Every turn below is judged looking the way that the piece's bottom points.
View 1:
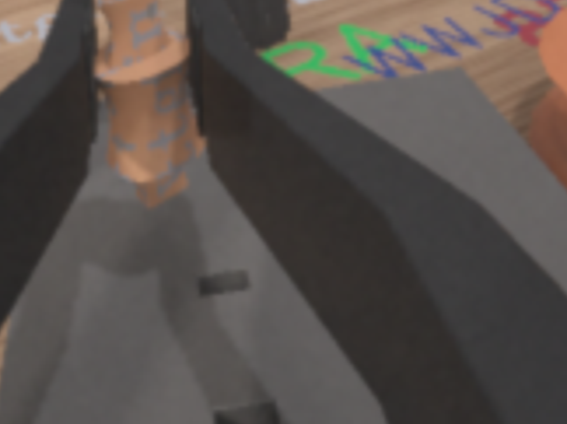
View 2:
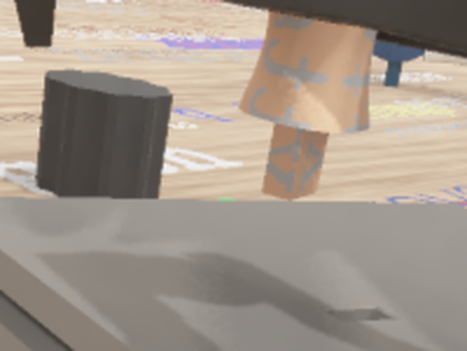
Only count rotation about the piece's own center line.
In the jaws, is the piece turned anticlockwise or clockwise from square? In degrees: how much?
anticlockwise, 30 degrees
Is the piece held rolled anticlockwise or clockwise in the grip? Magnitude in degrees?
anticlockwise, 30 degrees
